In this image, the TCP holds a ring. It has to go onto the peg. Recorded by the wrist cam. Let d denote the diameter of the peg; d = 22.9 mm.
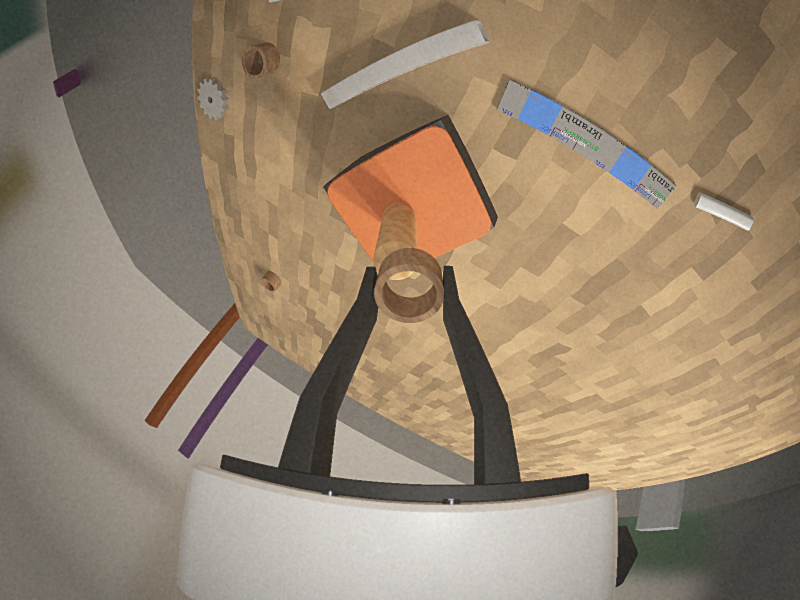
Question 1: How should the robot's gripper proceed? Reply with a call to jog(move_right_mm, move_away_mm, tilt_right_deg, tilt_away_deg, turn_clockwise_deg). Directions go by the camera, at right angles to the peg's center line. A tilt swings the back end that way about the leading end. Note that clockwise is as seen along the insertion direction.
jog(-7.7, -0.3, 1, 3, 0)
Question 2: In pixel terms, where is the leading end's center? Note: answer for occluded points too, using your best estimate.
(410, 276)
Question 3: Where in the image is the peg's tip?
(395, 263)
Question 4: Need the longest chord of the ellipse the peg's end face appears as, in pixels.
37
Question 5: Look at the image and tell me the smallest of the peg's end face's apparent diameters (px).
32
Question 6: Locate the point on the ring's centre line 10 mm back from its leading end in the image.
(409, 287)
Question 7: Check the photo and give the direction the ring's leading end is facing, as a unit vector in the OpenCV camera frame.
[0.05, -0.55, 0.83]
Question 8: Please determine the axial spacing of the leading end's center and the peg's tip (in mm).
11.4
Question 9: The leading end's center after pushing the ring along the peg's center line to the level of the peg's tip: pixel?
(410, 264)
